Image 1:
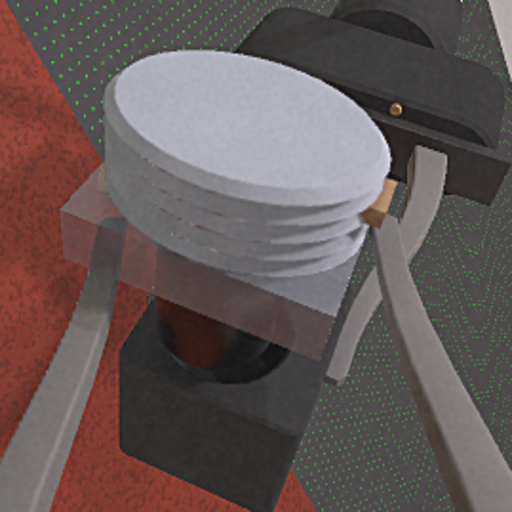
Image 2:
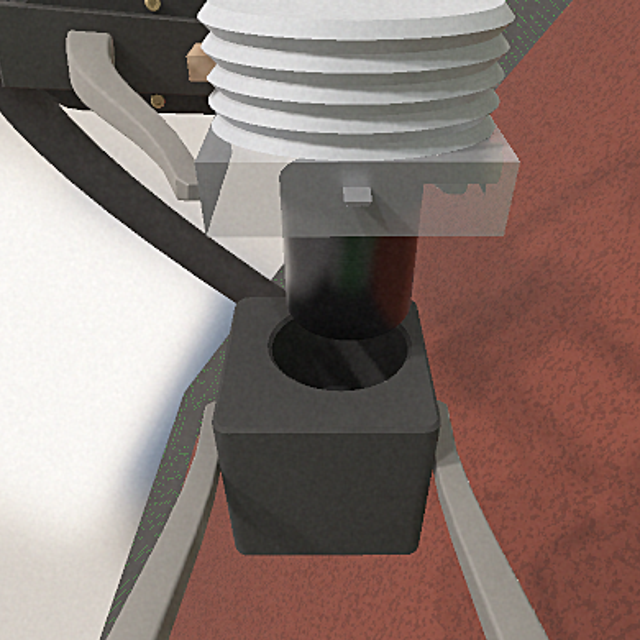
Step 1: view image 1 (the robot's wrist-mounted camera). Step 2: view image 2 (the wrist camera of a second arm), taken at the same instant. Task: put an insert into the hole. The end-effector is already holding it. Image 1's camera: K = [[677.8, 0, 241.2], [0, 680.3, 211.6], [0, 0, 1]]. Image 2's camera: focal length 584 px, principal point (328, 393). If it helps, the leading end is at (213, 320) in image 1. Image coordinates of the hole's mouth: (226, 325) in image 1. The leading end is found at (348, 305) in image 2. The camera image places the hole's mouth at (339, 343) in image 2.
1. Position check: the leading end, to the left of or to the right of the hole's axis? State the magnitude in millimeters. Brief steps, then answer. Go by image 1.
Leading end at (213, 320), hole at (226, 325)
Gap along the axis ≈ 7.8 mm
Pushed straight in, it lands at (211, 337)
Its miss has a component of 13.2 px to the left
Scale that way ≈ 3.69 px/mm
Offset = 13.2 / 3.69 = 3.6 mm
So: Left, 3.6 mm

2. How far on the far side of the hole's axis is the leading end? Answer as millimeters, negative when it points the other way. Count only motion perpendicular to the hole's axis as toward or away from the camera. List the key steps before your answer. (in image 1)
Image 1: leading end at (213, 320), hole at (226, 325)
Image 2: leading end at (348, 305), hole at (339, 343)
Let g be the gap along the axis, d the offset away from image 1's camera, and s the offset to the right in image 1
s ≈ -3.6 mm
In image 1 it looks 0.7 mm out along the axis: 0.6 g + 0.8 d + 0.01 s = 0.7
In image 2 it looks 9.7 mm out along the axis: 0.8 g - 0.58 d - 0.17 s = 9.7
Solving: g = 7.8 mm, d = -4.9 mm
So: -4.9

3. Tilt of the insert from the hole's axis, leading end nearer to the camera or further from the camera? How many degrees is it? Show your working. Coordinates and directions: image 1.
Leading end at (213, 320)
50 mm back along its center line: (237, 175)
If it were straight, that would be at (236, 175)
The difference has a component of 0.6 px further from the camera
At about 3.14 px/mm, that's 0.6 / 3.14 = 0.2 mm
Its tail end leans asin(0.2 / 50) = 0° that way
So: 0 deg
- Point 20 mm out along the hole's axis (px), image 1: (235, 277)
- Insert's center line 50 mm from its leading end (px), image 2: (353, 94)
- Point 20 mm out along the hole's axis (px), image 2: (340, 275)
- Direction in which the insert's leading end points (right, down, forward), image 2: [0.00, 0.74, 0.67]
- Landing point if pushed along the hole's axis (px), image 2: (347, 329)

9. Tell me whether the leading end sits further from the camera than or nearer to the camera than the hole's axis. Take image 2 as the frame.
Further
